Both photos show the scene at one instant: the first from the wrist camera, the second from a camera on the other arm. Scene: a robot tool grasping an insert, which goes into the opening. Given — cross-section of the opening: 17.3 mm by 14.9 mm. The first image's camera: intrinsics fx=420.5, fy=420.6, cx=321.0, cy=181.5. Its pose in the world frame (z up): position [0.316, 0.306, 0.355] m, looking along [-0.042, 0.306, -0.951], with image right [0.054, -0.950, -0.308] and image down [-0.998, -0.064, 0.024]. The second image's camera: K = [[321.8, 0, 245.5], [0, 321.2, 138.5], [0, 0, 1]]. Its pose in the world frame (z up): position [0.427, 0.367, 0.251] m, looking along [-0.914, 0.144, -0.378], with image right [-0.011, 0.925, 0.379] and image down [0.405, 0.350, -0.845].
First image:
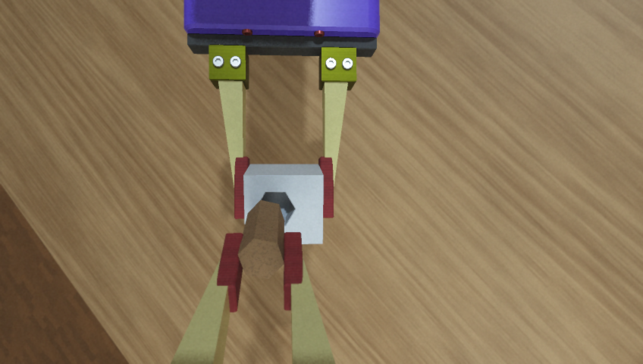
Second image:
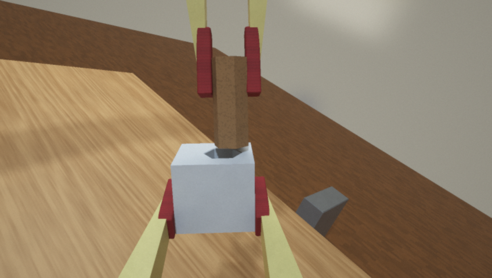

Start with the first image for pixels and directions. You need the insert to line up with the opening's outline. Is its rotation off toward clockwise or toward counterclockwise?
It's off toward clockwise.
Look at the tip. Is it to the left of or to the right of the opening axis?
Left
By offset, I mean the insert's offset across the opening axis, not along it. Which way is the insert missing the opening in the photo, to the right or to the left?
It's missing it to the left.
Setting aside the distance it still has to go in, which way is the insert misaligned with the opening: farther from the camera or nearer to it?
Farther
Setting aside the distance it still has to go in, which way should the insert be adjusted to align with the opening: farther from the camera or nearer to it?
Nearer
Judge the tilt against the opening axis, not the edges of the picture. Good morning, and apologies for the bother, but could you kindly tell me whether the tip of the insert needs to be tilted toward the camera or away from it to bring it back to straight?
Away
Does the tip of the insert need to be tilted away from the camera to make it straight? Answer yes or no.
yes
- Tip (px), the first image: (266, 216)
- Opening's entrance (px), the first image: (275, 209)
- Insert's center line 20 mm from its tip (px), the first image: (264, 235)
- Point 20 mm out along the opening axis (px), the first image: (274, 222)
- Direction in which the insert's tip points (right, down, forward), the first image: [-0.08, -0.29, 0.95]
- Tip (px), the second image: (231, 145)
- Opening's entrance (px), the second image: (222, 152)
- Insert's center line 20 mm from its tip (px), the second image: (230, 102)
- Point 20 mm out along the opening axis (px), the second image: (221, 109)
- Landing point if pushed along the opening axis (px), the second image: (231, 150)
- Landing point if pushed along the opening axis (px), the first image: (266, 215)
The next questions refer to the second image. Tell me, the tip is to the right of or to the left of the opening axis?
Right
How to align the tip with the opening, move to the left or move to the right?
Left
